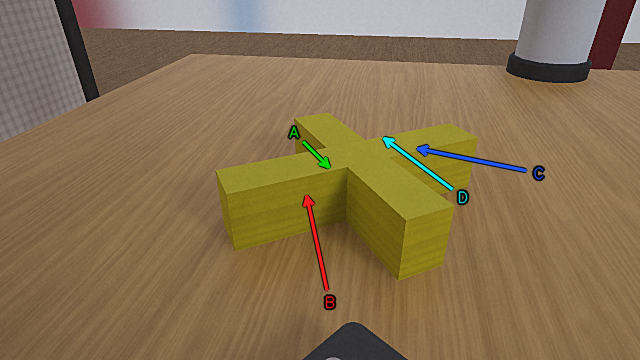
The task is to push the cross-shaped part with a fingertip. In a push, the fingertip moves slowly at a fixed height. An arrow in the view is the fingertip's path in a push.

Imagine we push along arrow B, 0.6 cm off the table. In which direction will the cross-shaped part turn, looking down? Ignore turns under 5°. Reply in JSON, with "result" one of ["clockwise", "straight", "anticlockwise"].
{"result": "clockwise"}
